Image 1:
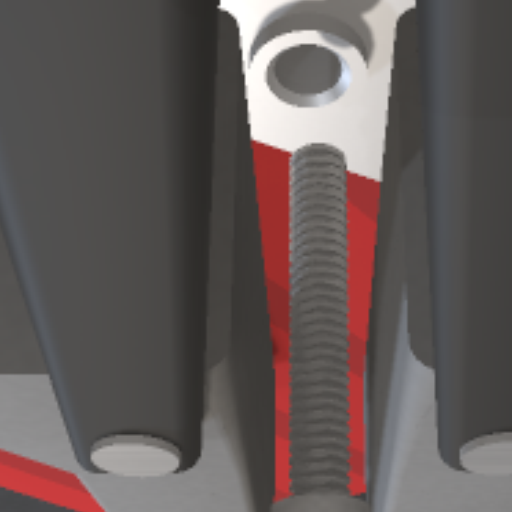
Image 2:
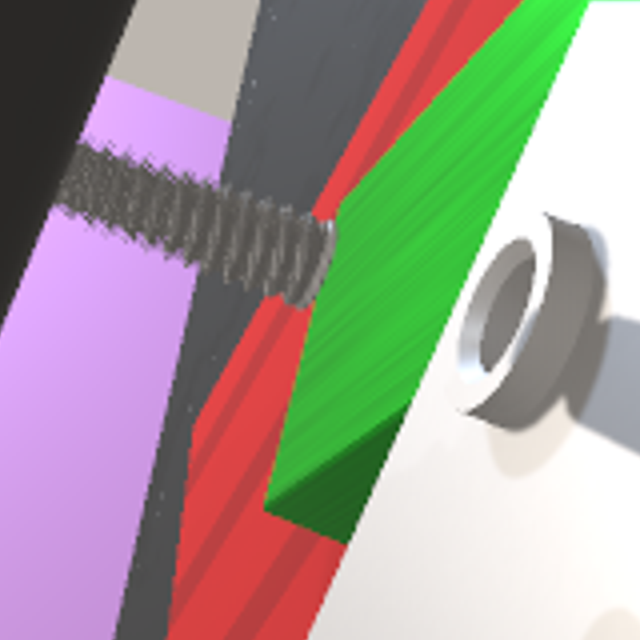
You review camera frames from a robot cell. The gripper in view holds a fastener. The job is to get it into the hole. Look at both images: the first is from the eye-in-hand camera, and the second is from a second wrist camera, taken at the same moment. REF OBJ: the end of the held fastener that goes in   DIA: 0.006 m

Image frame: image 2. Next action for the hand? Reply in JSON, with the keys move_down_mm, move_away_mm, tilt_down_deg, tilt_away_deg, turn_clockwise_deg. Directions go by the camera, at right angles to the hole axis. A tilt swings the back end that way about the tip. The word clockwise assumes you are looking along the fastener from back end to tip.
{"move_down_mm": -1.3, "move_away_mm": -0.6, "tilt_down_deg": -1, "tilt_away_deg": -3, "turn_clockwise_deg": 0}
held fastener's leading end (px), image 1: [318, 159]
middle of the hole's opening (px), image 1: [308, 77]
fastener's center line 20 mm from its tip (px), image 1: [319, 333]
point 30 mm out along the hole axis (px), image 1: [308, 324]
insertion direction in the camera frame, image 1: [0.00, -0.94, 0.35]
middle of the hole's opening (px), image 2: [494, 309]
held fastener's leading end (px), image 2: [320, 267]
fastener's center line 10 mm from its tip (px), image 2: [159, 208]
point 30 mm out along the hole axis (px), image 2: [12, 125]
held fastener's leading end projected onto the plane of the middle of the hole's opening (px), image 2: [482, 329]
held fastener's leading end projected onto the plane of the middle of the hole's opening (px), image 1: [317, 84]
